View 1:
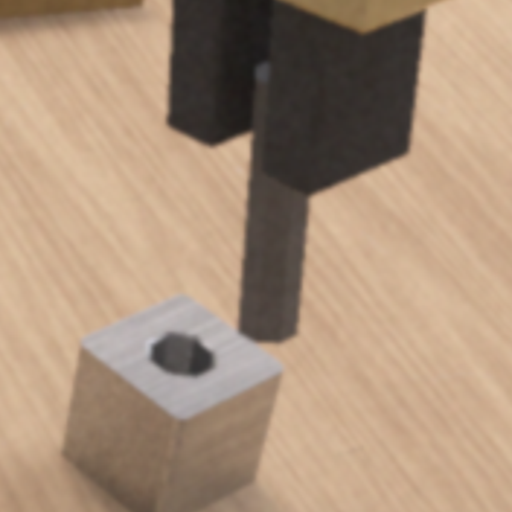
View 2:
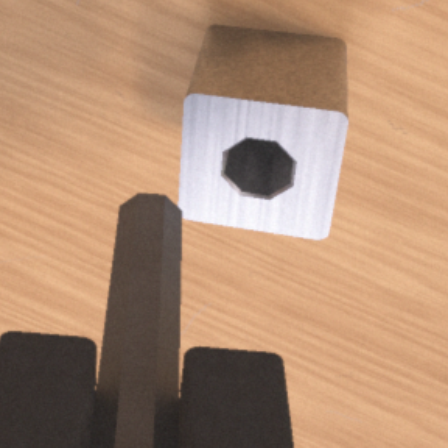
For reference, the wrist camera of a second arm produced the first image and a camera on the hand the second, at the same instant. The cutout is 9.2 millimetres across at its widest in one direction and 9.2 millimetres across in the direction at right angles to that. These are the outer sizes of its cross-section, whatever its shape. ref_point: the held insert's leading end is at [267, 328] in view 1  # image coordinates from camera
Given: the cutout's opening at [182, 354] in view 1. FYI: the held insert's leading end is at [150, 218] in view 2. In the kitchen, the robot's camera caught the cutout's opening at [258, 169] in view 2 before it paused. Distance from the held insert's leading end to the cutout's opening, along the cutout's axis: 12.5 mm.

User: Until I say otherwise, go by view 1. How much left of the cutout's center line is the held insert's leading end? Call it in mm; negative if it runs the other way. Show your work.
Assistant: Tip at [267, 328], cutout at [182, 354]
Gap along the axis ≈ 12.5 mm
Pushed straight in, it lands at [250, 399]
Its miss has a component of 76.2 px right
Scale that way ≈ 7.16 px/mm
Offset = 76.2 / 7.16 = 10.6 mm
=> -10.6
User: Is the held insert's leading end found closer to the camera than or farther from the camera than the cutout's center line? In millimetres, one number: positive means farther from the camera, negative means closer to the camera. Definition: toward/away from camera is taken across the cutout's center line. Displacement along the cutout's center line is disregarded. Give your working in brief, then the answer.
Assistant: View 1: tip at [267, 328], cutout at [182, 354]
View 2: tip at [150, 218], cutout at [258, 169]
Let g be the gap along the axis, d the offset away from view 1's camera, and s the offset to the right in view 1
s ≈ 10.6 mm
In view 1 it looks 5.7 mm out along the axis: 0.8 g + 0.6 d - 0.01 s = 5.7
In view 2 it looks -12.6 mm across the axis (right is positive): 0.62 d - 0.78 s = -12.6
Solving: g = 12.5 mm, d = -7.0 mm
=> -7.0
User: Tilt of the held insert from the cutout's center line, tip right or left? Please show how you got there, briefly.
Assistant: Tip at [267, 328]
20 mm back along its center line: [278, 196]
If it were straight, that would be at [297, 205]
The difference has a component of 20.5 px left
At about 7.8 px/mm, that's 20.5 / 7.8 = 2.6 mm
Its rear end leans asin(2.6 / 20) = 7° that way, so its tip points right
=> Right
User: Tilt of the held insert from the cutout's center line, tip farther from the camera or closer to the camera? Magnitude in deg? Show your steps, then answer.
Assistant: If it were straight, the held insert would be seen about 54° from end-on
It's seen about 59° from end-on
Its rear end leans 59 - 54 = 5° farther from the camera, so its tip points closer to the camera
=> Closer, 5°
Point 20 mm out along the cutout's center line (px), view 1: [206, 238]
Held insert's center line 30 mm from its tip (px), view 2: [135, 421]
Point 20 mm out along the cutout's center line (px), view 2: [243, 270]
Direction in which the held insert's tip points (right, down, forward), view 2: [0.06, -0.48, 0.87]
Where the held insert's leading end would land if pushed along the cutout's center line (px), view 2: [167, 161]
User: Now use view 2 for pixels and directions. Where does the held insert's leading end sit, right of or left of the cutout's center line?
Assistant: Left
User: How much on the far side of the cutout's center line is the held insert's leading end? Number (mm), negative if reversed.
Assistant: 2.4
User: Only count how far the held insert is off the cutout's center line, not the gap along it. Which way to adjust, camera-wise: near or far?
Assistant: Near.
